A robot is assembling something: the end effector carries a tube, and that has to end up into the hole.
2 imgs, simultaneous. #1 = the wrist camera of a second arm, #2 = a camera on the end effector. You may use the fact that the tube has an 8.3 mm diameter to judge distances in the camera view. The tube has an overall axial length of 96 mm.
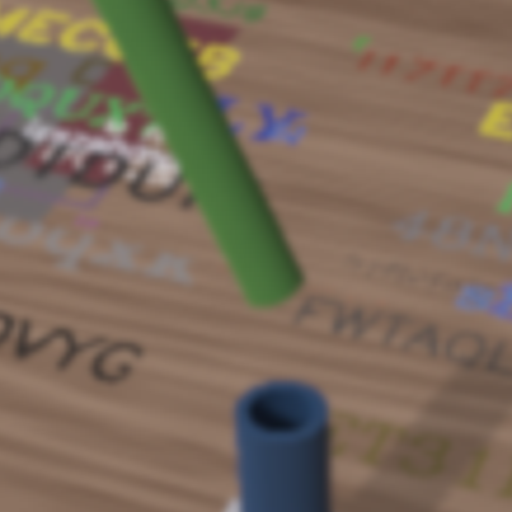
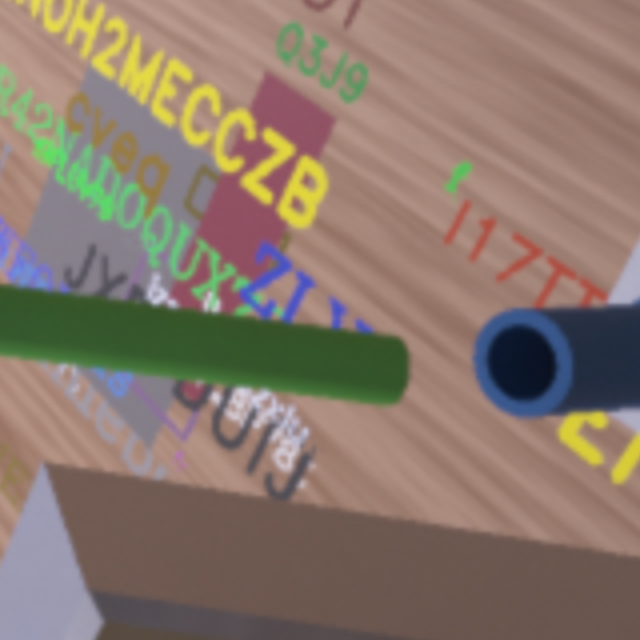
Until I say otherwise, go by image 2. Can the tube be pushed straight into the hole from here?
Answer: No. Tilt the tube's rear end 10.5° down in the image and 18.8° towards the camera, pivoting on its tip. Then guide it straight in.

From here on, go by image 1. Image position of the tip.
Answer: (275, 288)

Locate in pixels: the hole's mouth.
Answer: (281, 410)

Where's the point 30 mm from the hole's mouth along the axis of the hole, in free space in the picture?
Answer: (273, 234)

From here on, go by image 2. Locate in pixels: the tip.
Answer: (390, 370)

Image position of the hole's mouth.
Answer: (520, 363)

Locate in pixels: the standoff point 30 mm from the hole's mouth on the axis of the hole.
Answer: (333, 374)

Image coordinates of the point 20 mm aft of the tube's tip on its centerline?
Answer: (222, 348)

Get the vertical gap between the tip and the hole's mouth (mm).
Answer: 21

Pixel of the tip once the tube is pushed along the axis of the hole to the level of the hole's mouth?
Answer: (521, 363)

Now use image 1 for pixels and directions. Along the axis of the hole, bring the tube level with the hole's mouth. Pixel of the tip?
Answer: (281, 410)

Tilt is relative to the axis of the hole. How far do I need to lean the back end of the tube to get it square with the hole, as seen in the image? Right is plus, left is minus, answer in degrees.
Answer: 20.7°

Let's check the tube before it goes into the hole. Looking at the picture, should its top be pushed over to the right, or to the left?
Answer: Right

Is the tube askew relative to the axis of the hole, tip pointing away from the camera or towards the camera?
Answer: Towards

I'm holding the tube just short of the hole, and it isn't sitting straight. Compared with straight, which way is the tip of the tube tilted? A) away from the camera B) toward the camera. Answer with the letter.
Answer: B
